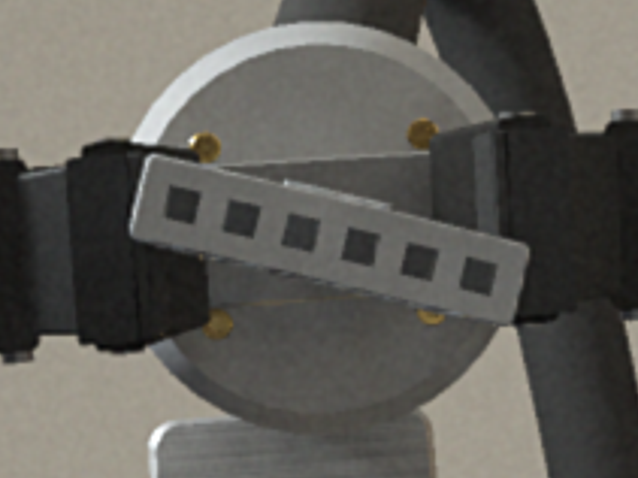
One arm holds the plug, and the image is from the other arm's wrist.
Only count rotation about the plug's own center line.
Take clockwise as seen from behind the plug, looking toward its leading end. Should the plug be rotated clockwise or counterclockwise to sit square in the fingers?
Clockwise

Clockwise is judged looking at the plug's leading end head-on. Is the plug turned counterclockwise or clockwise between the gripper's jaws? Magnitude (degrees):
17 degrees clockwise
